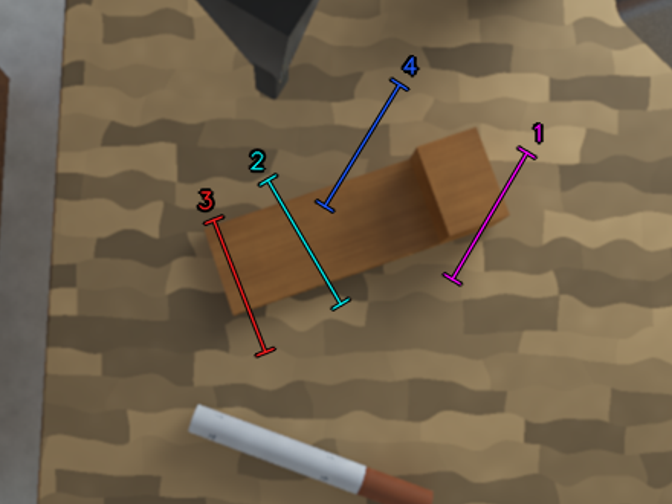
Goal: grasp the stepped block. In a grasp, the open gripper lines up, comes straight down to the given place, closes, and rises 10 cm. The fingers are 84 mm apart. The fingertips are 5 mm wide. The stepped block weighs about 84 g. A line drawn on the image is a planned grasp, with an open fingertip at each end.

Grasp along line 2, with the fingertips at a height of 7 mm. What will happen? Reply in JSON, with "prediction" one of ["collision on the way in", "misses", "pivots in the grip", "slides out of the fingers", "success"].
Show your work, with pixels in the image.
Open fingertips: (268, 180) and (340, 304)
Way in: clear.
The fingers overlap it by 4 mm from their tips.
Width at the pads: 54 mm
Once gripped, the pads press on it about 10° from head-on.
Weight: about 84 g
Center of mass: (386, 213), 50 mm horizontally from the middle of where it's gripped
The pads can hold that.
Answer: {"prediction": "success"}
